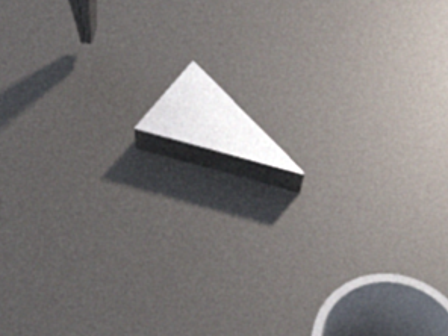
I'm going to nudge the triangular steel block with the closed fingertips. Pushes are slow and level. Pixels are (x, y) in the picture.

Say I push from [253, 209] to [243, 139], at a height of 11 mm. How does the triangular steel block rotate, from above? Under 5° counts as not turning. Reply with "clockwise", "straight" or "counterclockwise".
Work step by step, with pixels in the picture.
In the picture, it goes mostly up.
The center of mass is at [209, 130].
The push's line passes right of the center of mass.
Pushing up, right of the center of mass, turns it counterclockwise.
Answer: counterclockwise
